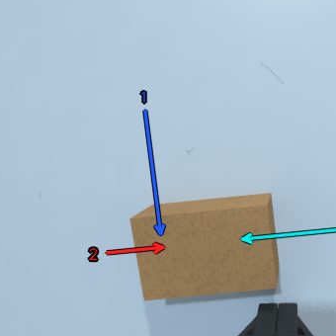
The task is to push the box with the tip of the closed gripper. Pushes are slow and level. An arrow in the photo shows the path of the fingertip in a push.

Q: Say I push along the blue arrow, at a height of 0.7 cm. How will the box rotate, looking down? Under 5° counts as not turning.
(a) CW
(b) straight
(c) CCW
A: c
